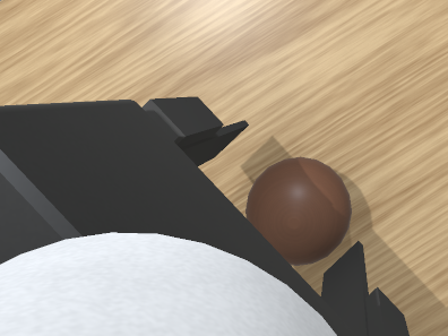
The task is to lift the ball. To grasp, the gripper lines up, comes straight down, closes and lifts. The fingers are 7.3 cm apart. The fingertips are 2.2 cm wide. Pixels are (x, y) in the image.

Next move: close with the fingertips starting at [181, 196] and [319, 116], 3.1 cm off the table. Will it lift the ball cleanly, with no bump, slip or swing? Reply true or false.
false
